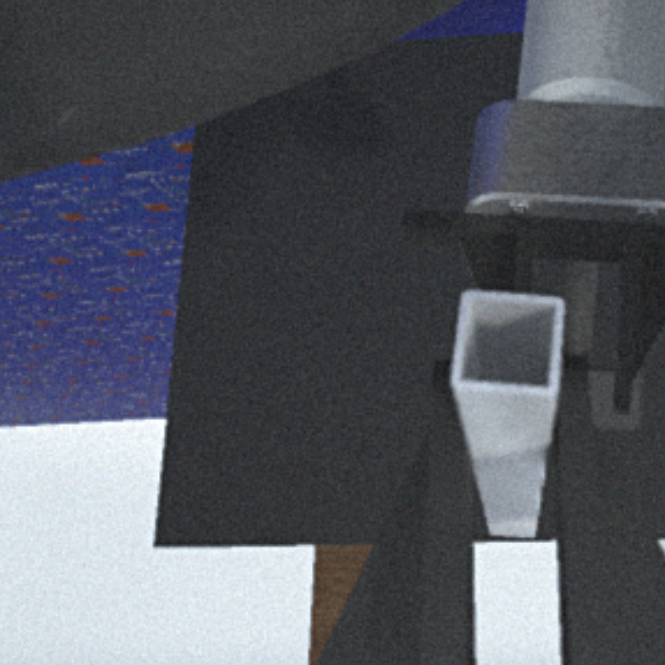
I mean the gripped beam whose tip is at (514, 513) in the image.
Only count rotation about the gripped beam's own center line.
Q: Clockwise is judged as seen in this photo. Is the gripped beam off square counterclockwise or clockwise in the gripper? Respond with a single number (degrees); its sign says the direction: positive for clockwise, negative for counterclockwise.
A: 7
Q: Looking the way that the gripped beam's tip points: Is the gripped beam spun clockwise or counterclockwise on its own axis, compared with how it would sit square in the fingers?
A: clockwise
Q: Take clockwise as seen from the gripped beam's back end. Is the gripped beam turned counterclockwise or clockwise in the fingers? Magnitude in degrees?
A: clockwise, 7°
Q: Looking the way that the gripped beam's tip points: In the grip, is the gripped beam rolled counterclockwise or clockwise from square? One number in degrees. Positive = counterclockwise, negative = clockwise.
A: -7
